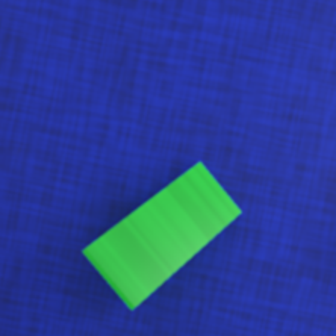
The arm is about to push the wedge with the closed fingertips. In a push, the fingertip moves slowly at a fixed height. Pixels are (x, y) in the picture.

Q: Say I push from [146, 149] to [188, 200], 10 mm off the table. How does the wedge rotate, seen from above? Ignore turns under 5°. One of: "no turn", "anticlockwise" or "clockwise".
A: clockwise
